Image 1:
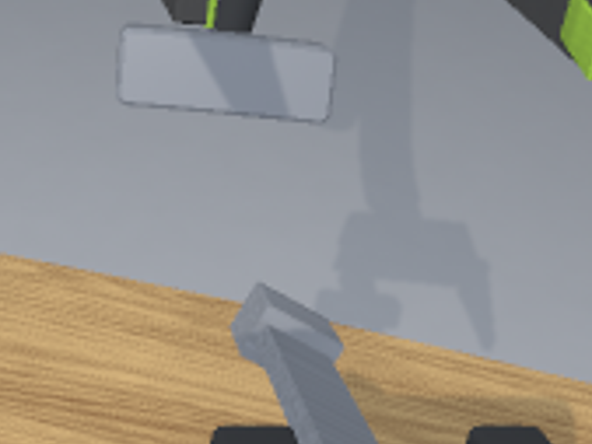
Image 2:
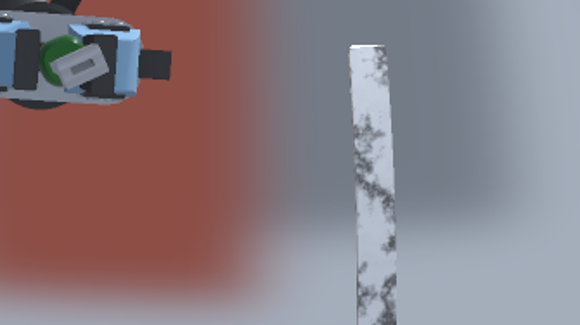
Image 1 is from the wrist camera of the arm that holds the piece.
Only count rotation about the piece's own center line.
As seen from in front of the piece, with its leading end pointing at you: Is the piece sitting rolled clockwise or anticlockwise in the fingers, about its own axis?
anticlockwise
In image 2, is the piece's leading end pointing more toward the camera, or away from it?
toward
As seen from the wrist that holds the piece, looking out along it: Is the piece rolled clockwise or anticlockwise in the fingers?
clockwise
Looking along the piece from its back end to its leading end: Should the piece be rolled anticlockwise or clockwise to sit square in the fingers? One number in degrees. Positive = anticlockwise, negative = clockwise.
+28
